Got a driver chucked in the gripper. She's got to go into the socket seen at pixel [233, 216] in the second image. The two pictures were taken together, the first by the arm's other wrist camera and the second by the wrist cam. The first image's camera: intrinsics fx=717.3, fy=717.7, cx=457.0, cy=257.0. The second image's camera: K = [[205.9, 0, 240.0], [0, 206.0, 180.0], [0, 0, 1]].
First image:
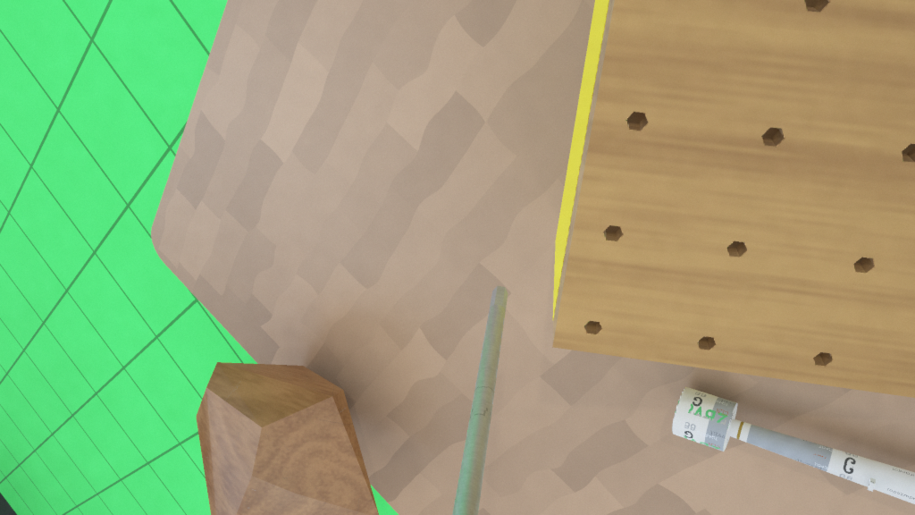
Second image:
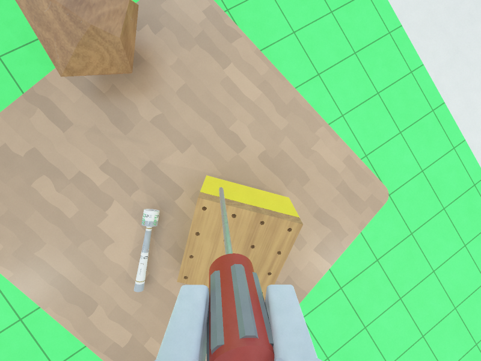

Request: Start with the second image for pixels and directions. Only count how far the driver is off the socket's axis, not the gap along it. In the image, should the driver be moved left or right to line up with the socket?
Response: Right
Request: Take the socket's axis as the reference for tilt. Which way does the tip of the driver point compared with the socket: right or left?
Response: Left
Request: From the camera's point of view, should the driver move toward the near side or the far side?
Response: Toward the far side.
